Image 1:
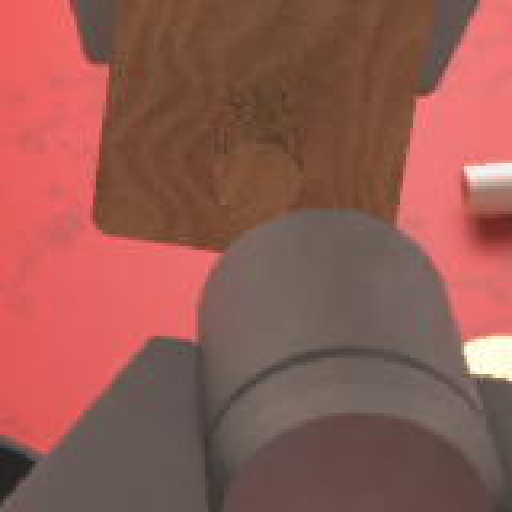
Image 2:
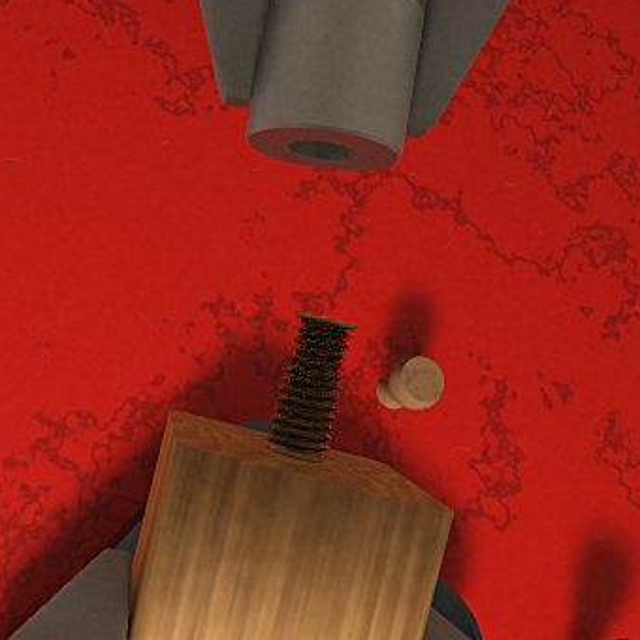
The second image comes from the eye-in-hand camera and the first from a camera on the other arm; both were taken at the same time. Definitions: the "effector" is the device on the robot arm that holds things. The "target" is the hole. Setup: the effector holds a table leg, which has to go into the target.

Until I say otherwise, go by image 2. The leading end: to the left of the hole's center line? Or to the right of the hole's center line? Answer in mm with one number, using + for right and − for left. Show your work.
Leading end at (327, 318), hole at (321, 150)
Gap along the axis ≈ 21.1 mm
Pushed straight in, it lands at (353, 156)
Its miss has a component of 32.7 px right
Scale that way ≈ 8.0 px/mm
Offset = 32.7 / 8.0 = 4.1 mm
So: 4.1

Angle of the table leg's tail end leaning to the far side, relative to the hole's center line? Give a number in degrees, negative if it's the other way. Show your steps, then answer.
If it were straight, the table leg would be seen about 85° from end-on
It's seen about 89° from end-on
Its tail end leans 89 - 85 = 4° to the far side, so its leading end points to the near side
So: 4

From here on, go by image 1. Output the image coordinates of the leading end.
(256, 184)

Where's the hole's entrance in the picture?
(322, 318)

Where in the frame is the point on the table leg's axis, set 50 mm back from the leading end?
(257, 21)

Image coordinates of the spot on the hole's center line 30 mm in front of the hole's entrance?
(294, 145)

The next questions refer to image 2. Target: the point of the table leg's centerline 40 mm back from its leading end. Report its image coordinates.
(251, 628)

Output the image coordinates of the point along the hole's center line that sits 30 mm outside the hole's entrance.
(283, 382)

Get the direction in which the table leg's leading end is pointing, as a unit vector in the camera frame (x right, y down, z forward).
[0.24, -0.97, 0.01]

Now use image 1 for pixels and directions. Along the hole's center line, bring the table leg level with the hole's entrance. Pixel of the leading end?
(270, 311)

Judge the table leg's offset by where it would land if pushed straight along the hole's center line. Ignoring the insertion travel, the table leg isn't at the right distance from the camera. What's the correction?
Move it farther from the camera.
